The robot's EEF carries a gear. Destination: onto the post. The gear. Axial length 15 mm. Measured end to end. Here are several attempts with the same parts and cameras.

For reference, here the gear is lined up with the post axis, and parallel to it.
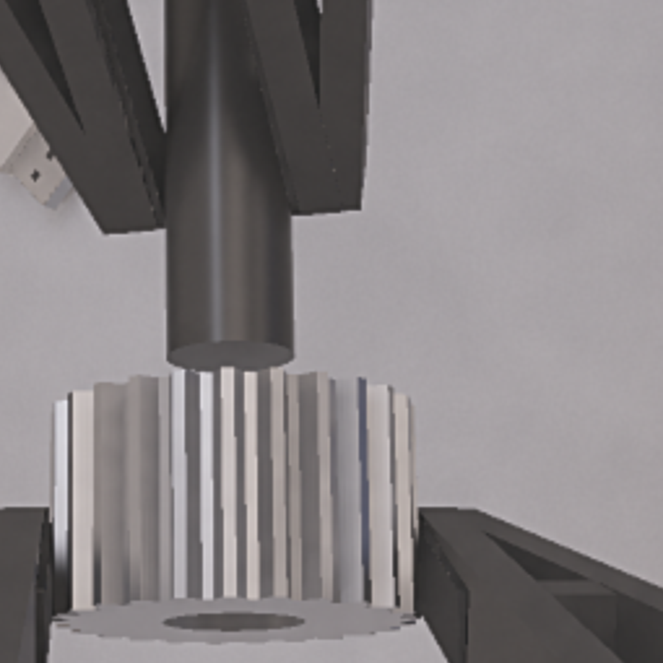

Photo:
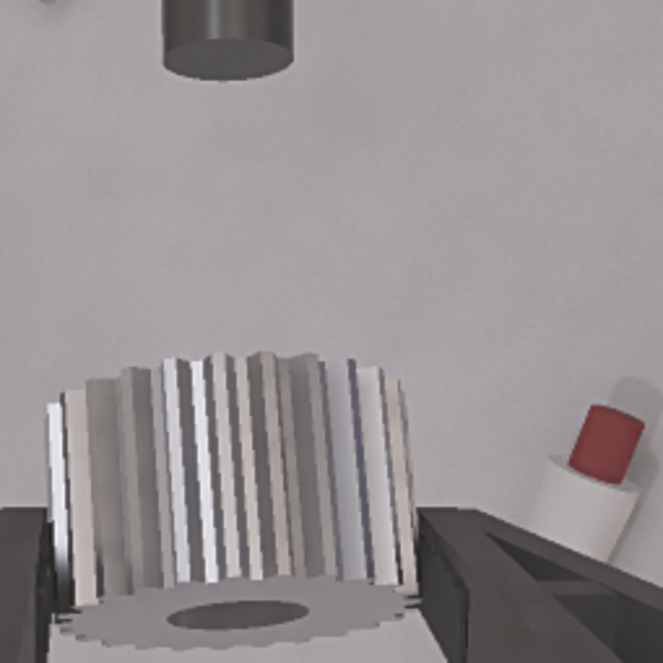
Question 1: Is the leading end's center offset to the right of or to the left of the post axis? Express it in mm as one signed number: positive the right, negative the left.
-0.5
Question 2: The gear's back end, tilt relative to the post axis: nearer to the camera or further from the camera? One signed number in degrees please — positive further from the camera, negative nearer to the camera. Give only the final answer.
-8
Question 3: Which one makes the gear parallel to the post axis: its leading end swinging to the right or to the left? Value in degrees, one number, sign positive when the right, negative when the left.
4
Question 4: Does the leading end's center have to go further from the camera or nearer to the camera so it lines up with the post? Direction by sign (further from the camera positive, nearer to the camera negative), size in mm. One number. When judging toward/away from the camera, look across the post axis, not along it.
-6.6
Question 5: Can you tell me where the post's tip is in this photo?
(227, 60)

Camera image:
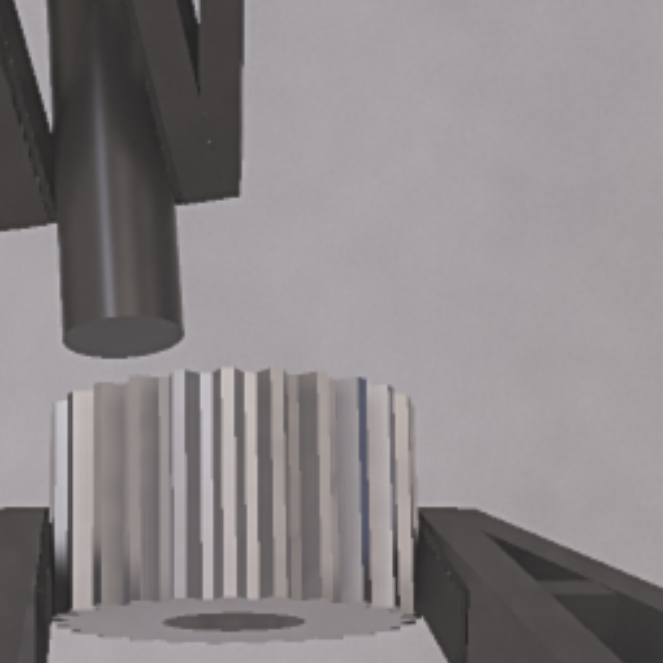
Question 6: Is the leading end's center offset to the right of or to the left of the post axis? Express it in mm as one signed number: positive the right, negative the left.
7.5
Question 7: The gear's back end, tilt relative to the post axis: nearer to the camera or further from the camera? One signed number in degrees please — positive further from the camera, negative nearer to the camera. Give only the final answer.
5
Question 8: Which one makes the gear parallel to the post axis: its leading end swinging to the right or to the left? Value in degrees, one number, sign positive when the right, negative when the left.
-3
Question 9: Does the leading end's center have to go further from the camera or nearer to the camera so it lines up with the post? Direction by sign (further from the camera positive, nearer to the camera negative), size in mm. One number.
6.1
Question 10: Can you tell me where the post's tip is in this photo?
(123, 337)

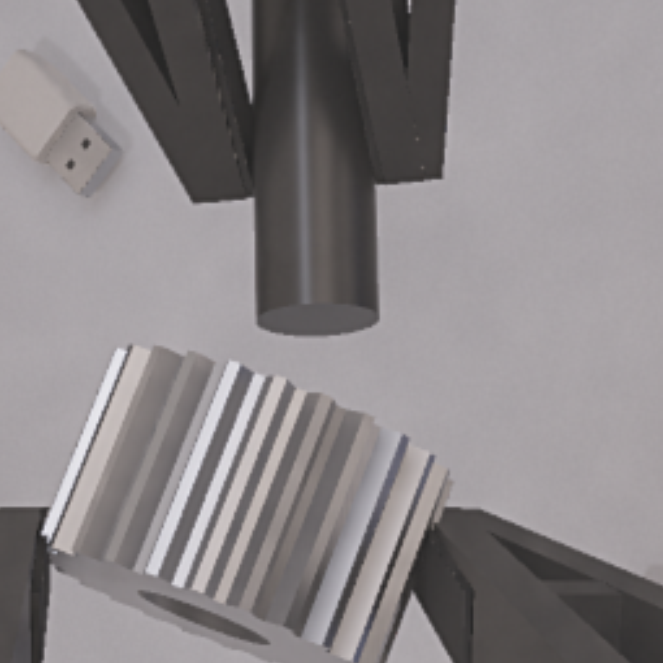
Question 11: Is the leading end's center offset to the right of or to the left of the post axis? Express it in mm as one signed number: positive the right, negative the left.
-2.8
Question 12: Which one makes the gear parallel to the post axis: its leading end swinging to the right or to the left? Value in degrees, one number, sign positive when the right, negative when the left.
-22
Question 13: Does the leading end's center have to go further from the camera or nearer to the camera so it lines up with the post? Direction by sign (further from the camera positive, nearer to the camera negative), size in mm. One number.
6.4
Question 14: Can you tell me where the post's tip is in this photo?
(317, 320)

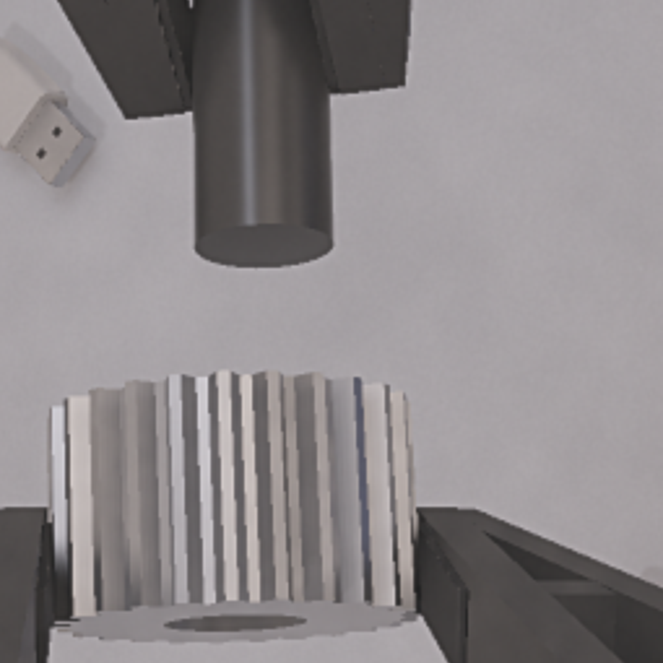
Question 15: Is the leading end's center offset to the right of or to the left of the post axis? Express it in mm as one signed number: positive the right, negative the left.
-2.7
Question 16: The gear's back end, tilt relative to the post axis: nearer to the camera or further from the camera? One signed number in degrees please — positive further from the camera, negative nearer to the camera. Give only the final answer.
2
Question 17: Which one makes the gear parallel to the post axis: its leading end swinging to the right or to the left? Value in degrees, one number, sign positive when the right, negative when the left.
1
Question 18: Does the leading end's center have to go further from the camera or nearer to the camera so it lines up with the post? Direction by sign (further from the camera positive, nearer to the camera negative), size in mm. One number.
-12.3
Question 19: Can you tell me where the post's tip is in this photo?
(263, 246)

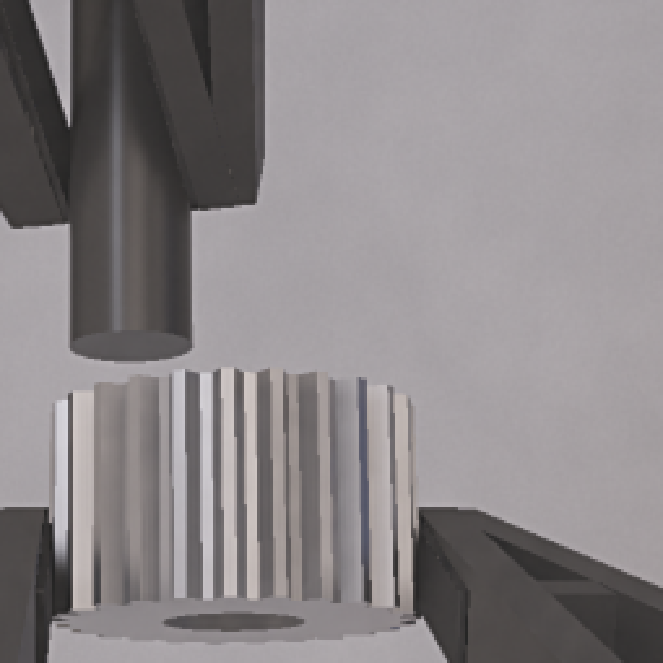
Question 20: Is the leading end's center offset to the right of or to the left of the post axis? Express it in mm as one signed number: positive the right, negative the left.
7.2
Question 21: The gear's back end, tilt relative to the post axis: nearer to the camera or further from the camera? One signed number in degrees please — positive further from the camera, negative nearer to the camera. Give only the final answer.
0
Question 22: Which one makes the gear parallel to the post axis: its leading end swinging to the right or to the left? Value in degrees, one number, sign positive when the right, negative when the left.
0
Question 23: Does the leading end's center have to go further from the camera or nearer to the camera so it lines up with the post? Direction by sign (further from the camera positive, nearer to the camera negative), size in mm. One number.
4.7
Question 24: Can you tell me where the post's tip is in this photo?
(131, 347)

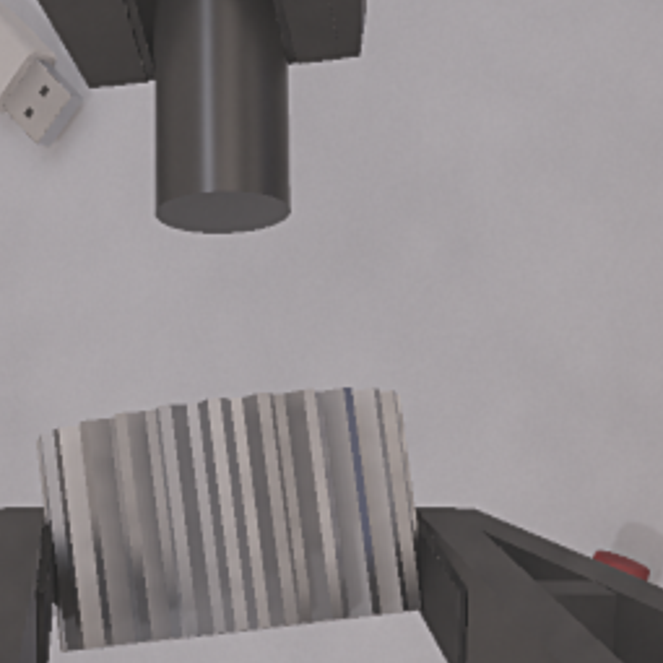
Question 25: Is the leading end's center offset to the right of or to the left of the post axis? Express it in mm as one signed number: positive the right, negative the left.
-0.6
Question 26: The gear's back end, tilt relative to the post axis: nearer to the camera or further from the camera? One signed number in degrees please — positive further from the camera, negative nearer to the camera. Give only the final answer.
6
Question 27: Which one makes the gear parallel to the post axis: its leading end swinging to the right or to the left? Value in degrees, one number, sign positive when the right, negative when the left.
6
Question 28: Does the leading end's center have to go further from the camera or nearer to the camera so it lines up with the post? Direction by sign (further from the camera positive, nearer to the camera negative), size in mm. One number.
-8.4
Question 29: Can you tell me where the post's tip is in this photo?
(222, 213)

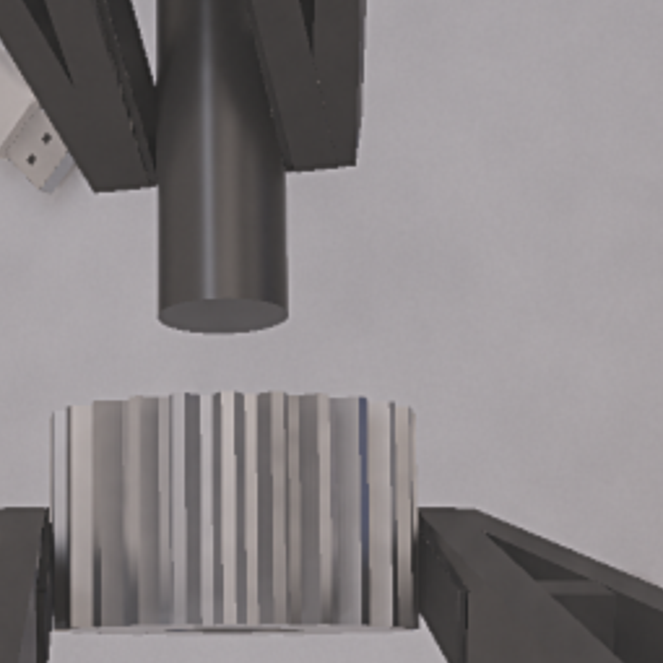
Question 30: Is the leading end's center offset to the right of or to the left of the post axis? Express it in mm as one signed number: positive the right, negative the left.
0.5
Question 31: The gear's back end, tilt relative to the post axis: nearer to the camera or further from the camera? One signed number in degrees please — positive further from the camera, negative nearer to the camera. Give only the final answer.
5
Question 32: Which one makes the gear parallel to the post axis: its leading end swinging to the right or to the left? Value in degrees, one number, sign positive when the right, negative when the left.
0
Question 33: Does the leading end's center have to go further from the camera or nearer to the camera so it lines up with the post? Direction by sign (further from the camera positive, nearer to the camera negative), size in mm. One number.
-2.6
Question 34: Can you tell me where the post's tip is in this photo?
(222, 316)
